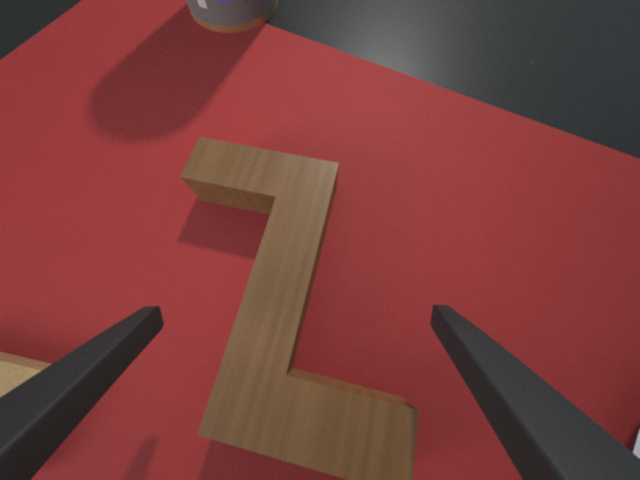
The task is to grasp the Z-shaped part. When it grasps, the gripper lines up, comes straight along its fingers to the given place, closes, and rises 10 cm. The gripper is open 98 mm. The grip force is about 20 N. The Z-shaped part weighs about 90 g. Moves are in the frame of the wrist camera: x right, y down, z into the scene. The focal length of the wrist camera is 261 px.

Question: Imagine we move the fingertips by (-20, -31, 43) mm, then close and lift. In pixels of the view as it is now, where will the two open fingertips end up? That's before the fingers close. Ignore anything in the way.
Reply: (172, 233) and (358, 232)

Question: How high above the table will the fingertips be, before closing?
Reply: 11 mm

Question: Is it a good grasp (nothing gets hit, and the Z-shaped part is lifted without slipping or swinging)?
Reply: Yes.

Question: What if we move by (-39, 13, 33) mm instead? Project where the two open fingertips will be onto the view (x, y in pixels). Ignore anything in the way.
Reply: (122, 323) and (321, 322)

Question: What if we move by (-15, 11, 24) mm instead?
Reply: (161, 323) and (376, 322)

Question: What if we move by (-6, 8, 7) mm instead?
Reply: (157, 330) and (407, 329)

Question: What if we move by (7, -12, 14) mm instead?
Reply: (199, 275) and (434, 274)

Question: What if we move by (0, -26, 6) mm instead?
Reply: (171, 244) and (424, 242)

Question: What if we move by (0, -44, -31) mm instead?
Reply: (85, 171) and (486, 167)
